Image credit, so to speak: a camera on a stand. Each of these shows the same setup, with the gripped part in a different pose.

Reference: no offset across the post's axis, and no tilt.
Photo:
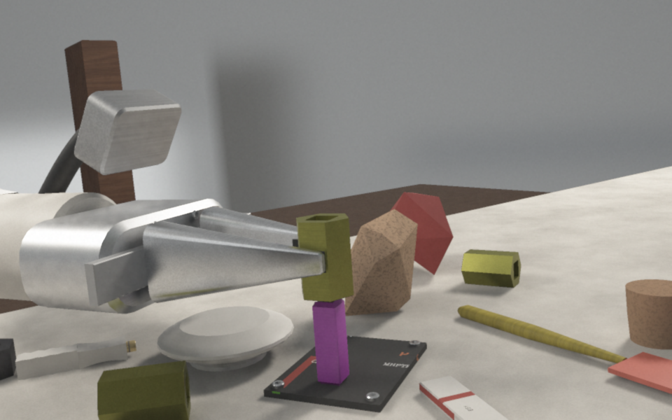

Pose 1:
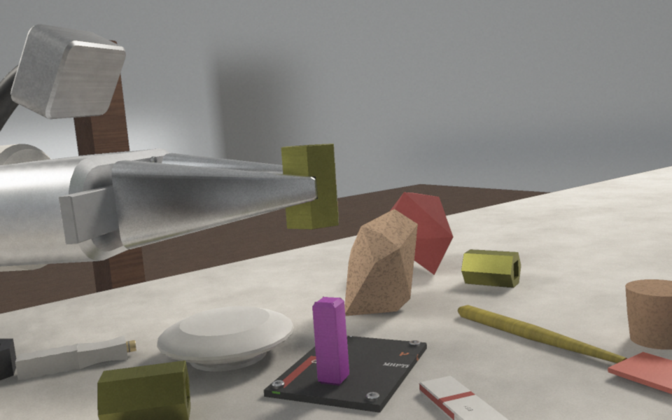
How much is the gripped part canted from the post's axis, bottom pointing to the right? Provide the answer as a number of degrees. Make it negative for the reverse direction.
0
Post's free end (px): (328, 299)
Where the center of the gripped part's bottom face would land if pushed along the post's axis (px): (319, 301)
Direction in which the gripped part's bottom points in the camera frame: [0.06, 0.99, 0.13]

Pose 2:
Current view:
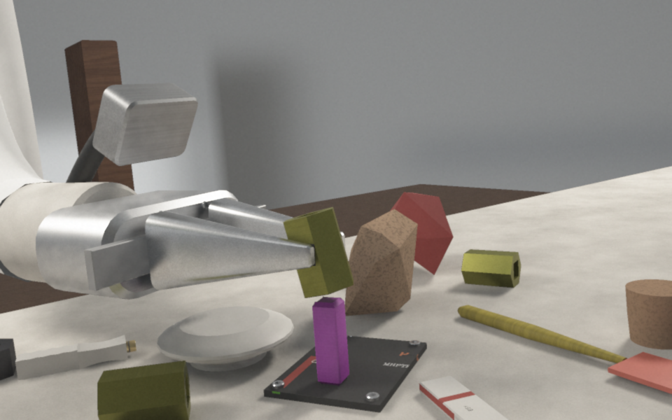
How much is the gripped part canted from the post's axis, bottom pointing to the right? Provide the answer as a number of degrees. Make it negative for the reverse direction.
12
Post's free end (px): (328, 299)
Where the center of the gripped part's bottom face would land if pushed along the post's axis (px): (330, 300)
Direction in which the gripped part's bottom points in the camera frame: [0.27, 0.96, 0.05]

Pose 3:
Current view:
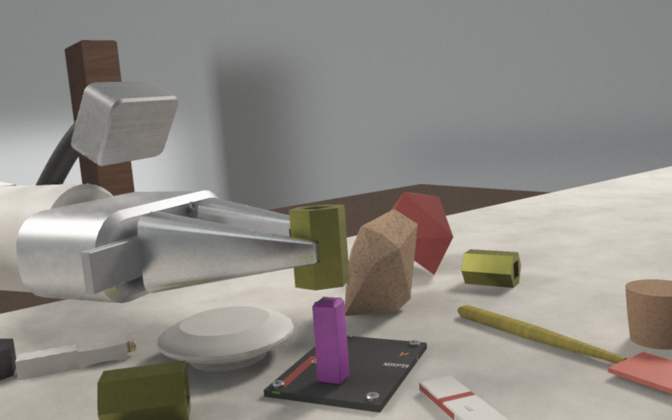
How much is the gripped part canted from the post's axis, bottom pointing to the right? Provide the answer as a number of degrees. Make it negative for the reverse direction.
0
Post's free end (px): (328, 299)
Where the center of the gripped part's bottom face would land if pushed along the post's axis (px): (324, 299)
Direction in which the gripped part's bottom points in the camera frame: [0.07, 0.99, 0.09]

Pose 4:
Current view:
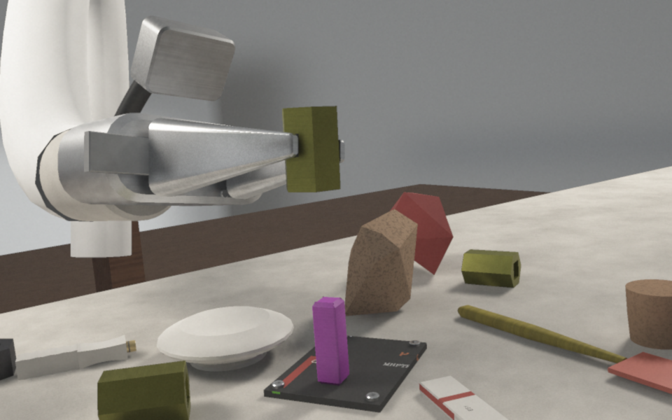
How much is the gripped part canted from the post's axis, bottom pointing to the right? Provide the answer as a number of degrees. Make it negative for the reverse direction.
-1
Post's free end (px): (328, 299)
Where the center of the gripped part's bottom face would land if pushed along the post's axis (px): (321, 304)
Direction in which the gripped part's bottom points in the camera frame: [0.05, 0.99, 0.14]

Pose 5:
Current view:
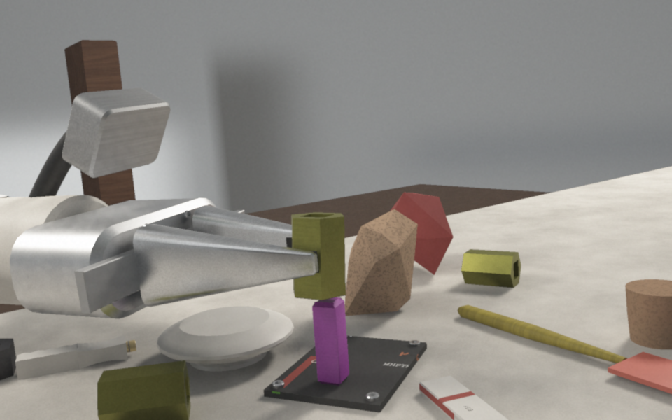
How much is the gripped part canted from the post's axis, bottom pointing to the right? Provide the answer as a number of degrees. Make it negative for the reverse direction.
-3
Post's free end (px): (328, 299)
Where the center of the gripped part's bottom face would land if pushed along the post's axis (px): (319, 302)
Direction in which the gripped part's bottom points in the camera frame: [0.02, 0.99, 0.11]

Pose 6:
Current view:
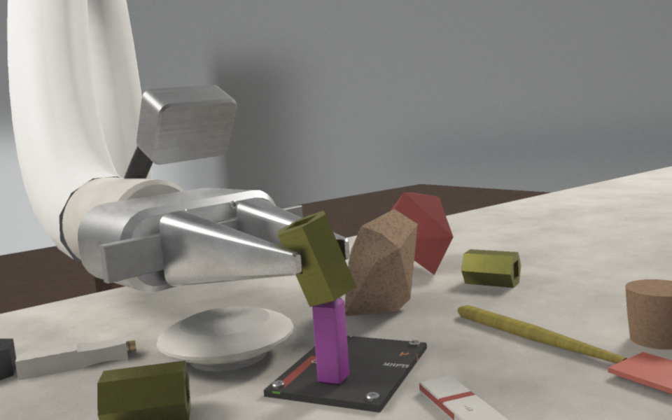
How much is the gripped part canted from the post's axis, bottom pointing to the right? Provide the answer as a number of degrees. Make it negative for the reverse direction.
19
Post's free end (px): (328, 299)
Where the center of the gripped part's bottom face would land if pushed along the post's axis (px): (332, 301)
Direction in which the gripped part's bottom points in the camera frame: [0.39, 0.91, 0.15]

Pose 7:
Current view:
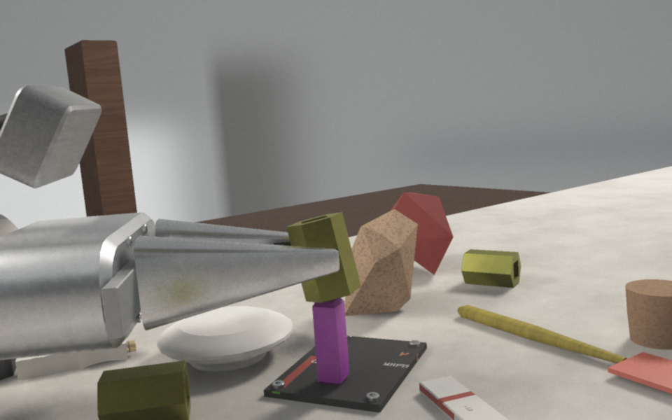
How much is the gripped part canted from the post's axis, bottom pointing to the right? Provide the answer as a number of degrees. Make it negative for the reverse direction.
10
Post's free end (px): (328, 299)
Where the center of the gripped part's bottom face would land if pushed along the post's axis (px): (334, 300)
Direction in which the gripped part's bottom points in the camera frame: [0.25, 0.97, 0.07]
